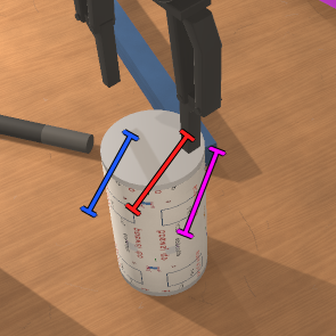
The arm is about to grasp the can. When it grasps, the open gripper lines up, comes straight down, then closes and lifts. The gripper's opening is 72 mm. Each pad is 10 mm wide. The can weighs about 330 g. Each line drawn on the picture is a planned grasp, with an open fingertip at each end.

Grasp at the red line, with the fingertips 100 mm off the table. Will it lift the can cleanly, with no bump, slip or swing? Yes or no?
Yes
